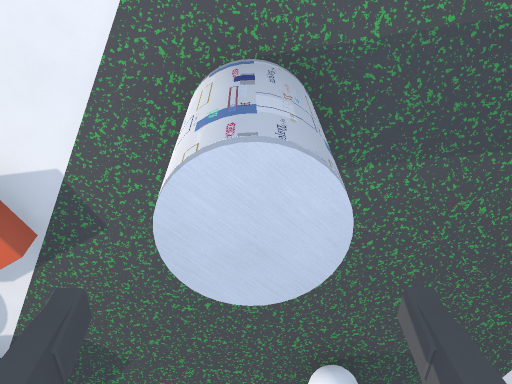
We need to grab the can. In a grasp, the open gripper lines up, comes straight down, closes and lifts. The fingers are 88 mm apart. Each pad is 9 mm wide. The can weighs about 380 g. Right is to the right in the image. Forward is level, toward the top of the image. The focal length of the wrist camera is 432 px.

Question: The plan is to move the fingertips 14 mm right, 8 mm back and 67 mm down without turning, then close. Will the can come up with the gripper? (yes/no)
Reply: no
